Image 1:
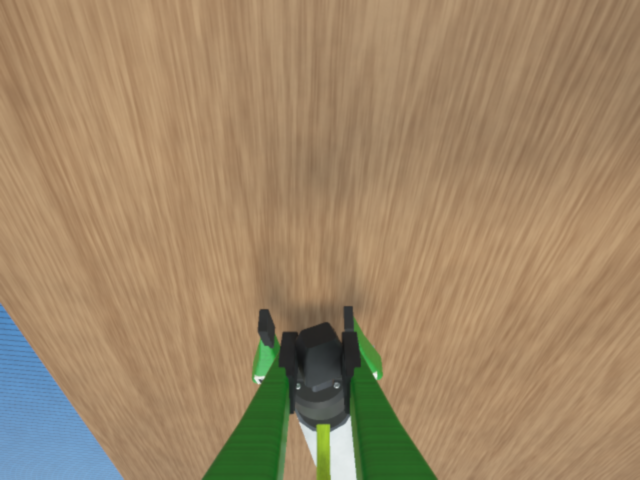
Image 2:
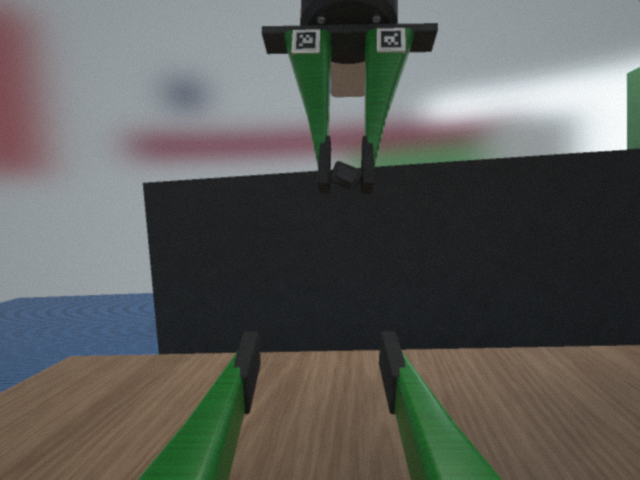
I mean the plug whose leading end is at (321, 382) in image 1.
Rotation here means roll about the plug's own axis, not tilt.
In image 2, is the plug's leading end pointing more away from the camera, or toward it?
toward
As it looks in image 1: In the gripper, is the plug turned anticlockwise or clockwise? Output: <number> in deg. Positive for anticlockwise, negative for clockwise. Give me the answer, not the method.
21
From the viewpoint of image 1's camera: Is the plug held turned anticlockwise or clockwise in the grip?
anticlockwise
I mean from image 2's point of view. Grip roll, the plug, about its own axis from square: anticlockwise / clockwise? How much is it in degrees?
21 degrees clockwise
